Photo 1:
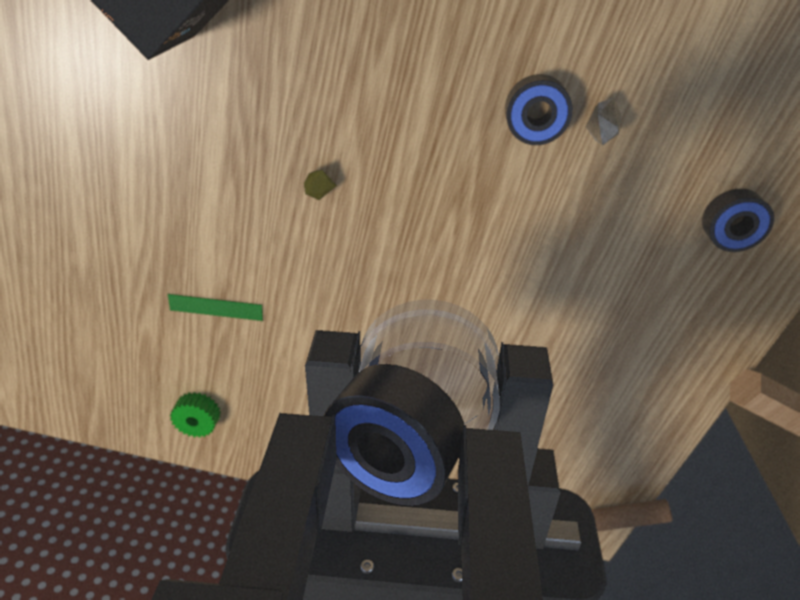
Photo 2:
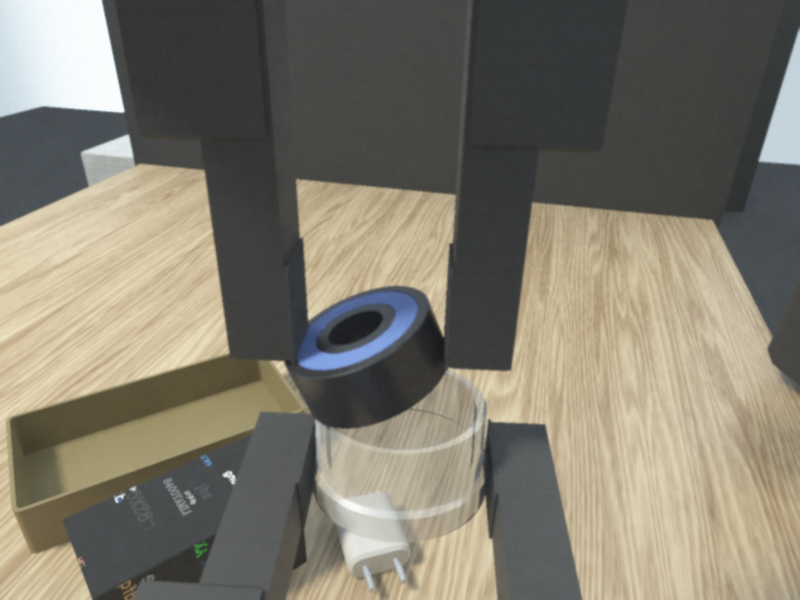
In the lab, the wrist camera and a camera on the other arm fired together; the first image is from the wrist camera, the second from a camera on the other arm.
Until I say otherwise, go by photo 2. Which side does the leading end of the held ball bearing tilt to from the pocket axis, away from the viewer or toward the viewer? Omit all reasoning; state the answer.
Away

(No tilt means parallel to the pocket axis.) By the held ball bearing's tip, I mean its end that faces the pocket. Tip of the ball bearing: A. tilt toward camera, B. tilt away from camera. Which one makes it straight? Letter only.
A

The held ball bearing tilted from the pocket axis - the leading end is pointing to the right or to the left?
Right

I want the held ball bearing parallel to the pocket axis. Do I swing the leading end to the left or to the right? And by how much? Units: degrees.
Left, 22°

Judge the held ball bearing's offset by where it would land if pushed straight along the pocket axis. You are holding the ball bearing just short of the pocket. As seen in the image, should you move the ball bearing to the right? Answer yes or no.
Yes
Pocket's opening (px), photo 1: (426, 404)
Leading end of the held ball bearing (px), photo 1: (404, 418)
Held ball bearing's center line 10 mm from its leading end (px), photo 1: (388, 442)
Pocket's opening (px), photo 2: (401, 401)
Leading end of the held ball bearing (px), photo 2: (378, 375)
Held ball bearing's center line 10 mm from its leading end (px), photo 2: (362, 342)
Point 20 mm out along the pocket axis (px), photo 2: (402, 327)
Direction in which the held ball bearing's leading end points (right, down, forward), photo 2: [0.35, 0.83, 0.43]
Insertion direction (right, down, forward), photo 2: [-0.02, 0.93, 0.38]
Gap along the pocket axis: 7.0 mm
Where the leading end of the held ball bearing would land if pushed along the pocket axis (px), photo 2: (378, 400)
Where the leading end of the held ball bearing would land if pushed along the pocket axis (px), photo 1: (406, 403)
